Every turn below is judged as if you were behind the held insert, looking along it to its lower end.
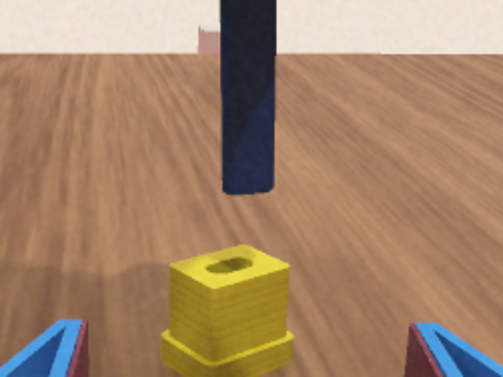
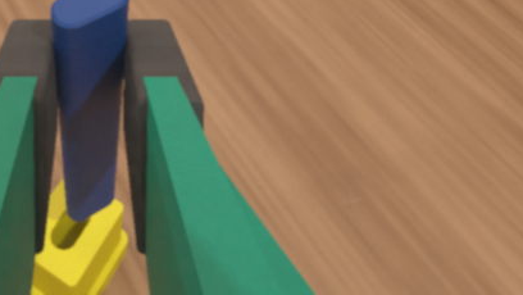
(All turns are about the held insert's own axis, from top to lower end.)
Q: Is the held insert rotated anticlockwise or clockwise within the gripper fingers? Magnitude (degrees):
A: anticlockwise, 30 degrees
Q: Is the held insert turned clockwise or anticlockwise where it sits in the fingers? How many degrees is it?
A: anticlockwise, 30 degrees
